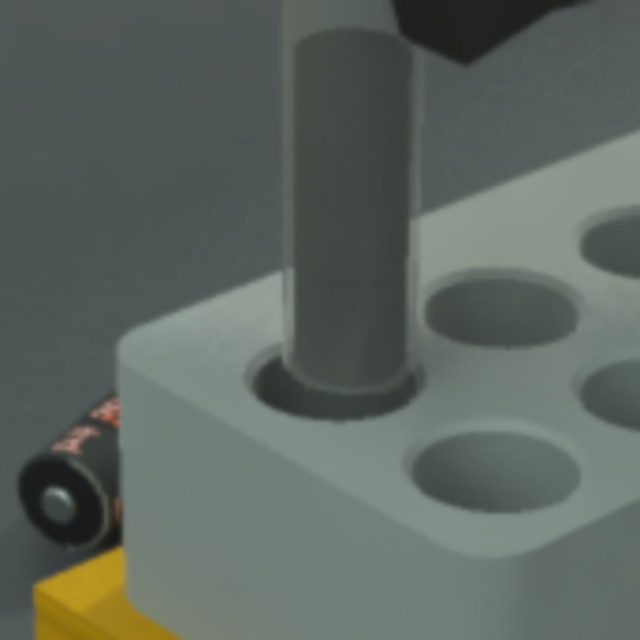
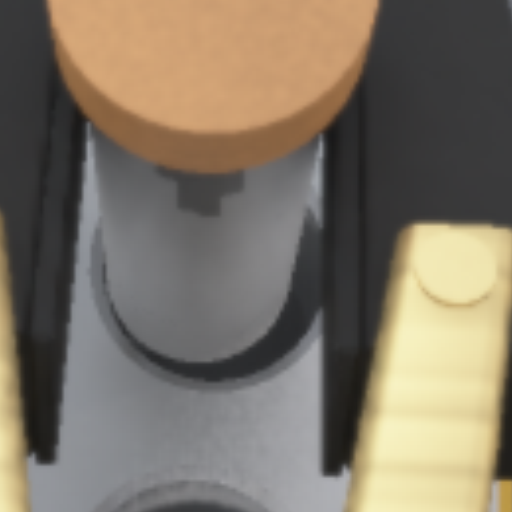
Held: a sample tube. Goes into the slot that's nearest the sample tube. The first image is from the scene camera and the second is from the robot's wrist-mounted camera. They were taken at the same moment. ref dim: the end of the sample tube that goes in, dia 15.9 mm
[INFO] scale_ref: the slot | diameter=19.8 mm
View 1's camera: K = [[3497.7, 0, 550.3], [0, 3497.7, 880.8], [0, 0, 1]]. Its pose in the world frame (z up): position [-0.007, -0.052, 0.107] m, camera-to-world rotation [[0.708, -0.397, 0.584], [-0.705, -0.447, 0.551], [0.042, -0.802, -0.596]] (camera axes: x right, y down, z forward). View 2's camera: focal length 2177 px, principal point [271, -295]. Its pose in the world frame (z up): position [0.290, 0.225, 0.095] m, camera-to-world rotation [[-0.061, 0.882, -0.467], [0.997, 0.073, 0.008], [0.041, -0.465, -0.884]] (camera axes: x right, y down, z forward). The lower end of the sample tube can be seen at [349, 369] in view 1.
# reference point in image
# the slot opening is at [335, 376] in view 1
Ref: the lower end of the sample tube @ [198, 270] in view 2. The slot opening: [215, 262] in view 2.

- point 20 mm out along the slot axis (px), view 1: [336, 224]
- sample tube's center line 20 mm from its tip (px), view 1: [351, 217]
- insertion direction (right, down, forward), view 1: [-0.04, 0.80, 0.60]
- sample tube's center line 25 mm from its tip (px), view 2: [202, 194]
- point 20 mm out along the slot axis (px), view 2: [220, 202]
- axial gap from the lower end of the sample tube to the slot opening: 1 mm
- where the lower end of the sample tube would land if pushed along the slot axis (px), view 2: [198, 274]
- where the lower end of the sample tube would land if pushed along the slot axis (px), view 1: [349, 378]
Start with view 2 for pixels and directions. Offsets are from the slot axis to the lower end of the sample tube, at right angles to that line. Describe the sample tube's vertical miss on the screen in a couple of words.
Too far down
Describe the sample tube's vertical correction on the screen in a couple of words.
Move it up
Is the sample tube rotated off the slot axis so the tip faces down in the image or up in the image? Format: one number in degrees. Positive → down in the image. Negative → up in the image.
0
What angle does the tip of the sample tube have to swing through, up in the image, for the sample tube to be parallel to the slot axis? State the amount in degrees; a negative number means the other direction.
0
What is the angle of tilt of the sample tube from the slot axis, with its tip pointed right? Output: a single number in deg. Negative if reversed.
0
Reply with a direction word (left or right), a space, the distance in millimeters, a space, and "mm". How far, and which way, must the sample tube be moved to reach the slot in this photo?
right 1 mm
